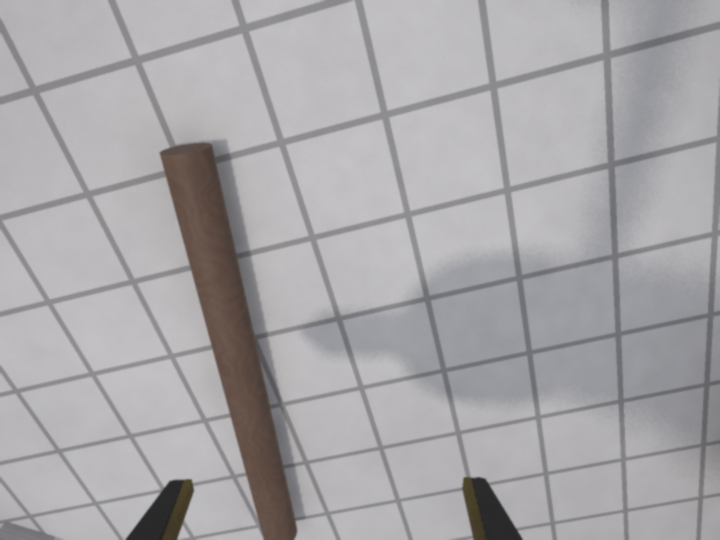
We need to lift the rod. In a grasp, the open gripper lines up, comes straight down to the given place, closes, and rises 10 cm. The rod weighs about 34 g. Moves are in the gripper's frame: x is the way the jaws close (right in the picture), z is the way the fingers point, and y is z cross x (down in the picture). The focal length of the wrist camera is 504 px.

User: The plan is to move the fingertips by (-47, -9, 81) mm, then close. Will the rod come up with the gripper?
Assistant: Yes.

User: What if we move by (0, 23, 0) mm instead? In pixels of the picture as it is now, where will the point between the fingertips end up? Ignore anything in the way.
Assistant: (330, 534)

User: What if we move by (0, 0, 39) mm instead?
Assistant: (333, 397)

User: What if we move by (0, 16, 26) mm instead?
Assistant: (333, 455)
